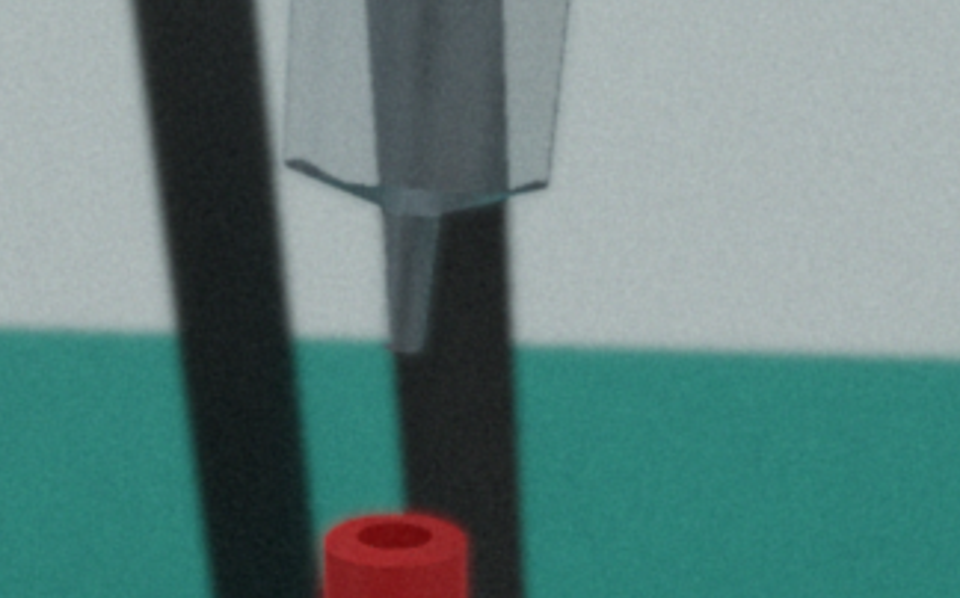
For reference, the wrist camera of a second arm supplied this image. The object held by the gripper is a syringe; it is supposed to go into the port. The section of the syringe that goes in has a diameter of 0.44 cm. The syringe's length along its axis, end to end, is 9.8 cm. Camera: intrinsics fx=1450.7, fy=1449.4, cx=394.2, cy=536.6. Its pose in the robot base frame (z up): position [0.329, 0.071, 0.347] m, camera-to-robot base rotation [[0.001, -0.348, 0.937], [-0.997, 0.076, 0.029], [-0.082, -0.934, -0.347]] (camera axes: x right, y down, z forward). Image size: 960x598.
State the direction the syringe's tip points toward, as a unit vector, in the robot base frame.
[-0.01, 0.16, -0.99]
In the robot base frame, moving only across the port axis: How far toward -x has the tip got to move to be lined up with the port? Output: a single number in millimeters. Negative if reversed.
-1.0
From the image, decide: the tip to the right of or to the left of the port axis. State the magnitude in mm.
right, 0.5 mm
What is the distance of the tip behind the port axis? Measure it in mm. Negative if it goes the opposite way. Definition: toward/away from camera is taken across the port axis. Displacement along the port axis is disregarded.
-1.0
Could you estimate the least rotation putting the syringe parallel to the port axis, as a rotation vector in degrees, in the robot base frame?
[-5, -1, 0]
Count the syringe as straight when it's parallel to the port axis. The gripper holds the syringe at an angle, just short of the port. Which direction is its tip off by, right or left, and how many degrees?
Left, 4.6 degrees
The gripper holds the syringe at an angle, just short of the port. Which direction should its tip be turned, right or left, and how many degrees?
Right, 4.6 degrees
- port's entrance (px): x=394, y=535
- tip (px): x=401, y=348
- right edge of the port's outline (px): x=432, y=535
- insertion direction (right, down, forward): [0.00, 0.93, 0.36]
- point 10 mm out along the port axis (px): x=394, y=427
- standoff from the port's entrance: 17.2 mm
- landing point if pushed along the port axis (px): x=400, y=540
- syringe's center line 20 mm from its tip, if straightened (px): x=401, y=98
